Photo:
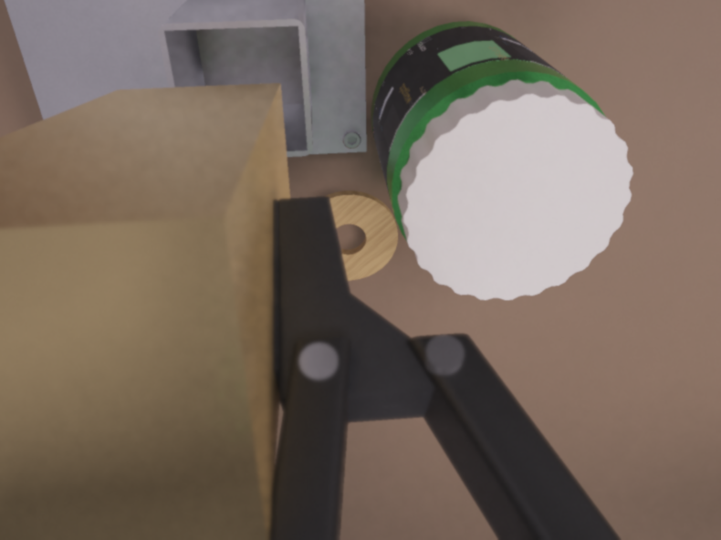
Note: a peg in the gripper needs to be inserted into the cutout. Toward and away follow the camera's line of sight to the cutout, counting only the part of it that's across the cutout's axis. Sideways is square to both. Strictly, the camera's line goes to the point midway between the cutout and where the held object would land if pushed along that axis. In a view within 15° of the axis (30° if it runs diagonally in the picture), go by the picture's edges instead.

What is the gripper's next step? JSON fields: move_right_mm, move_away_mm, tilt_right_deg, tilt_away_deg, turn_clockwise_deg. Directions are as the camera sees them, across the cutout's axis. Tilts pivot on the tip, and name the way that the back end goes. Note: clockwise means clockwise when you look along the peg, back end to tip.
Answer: {"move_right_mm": 1.6, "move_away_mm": -4.9, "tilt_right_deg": 4, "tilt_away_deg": 9, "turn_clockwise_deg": 0}
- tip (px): (210, 165)
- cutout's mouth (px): (240, 94)
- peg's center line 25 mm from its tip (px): (189, 198)
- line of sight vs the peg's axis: 17 degrees
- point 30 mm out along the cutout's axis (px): (228, 134)
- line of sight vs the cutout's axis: 18 degrees
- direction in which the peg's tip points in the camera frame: [-0.08, -0.40, 0.91]
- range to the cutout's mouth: 17.0 cm
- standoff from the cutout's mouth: 38.5 mm
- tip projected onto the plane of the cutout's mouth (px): (229, 108)
